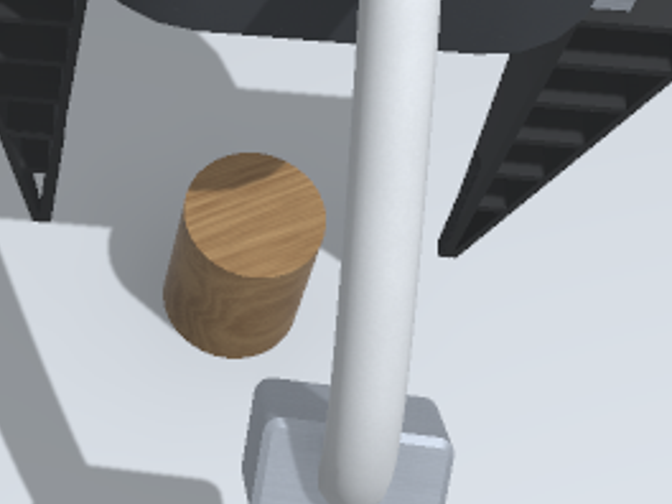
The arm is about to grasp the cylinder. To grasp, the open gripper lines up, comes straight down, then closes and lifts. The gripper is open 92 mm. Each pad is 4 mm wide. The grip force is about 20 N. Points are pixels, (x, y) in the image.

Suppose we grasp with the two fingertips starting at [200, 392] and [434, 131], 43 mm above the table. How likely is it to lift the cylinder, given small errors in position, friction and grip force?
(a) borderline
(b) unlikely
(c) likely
b
